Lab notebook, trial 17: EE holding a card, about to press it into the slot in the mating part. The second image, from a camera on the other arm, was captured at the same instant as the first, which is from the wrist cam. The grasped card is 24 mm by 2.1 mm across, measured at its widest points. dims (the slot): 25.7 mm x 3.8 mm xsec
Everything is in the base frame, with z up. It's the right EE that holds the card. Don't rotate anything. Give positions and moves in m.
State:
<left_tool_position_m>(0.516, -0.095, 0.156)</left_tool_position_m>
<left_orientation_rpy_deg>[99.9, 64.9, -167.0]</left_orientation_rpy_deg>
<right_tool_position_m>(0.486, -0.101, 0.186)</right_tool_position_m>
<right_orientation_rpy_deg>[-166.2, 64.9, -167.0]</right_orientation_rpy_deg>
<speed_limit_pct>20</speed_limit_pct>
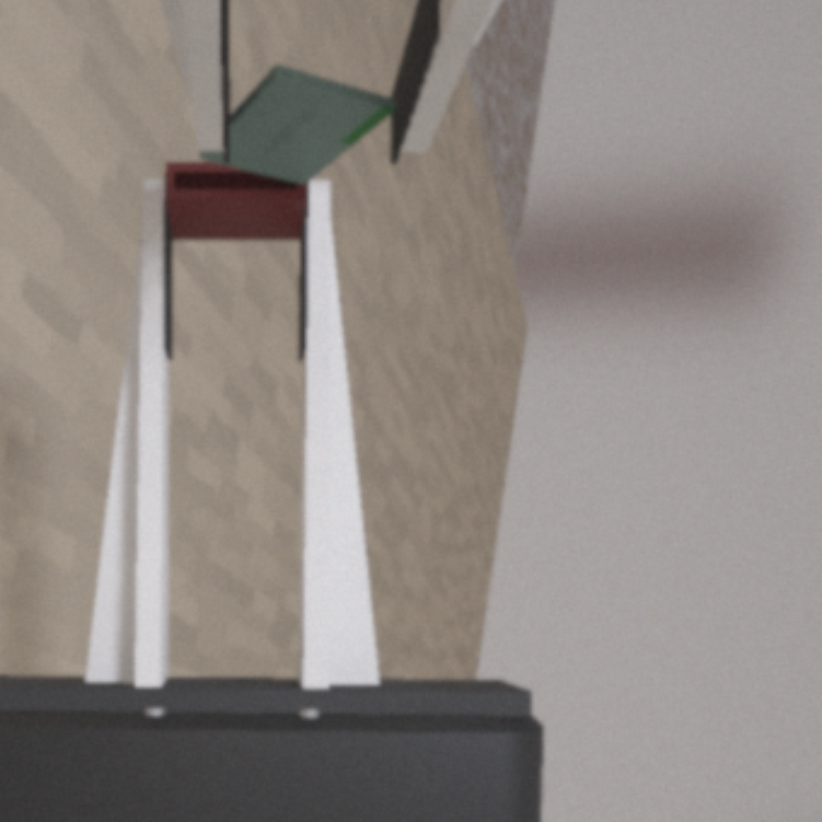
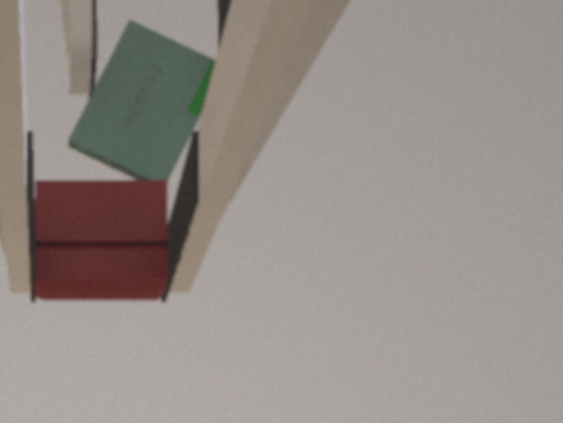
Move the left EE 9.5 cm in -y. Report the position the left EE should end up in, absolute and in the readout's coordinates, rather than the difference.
(0.516, -0.190, 0.156)
